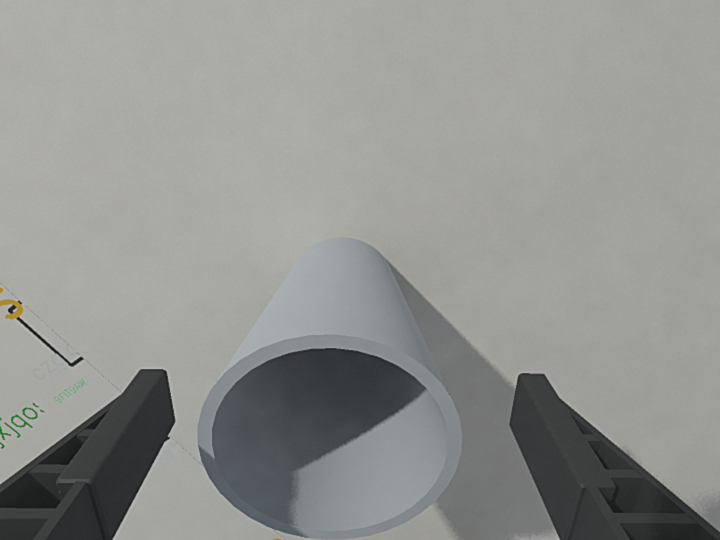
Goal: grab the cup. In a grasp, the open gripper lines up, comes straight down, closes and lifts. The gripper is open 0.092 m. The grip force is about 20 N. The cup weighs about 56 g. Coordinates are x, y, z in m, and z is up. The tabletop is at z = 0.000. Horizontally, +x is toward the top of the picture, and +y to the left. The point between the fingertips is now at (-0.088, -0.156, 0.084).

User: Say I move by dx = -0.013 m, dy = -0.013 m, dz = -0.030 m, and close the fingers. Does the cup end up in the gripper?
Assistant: No.
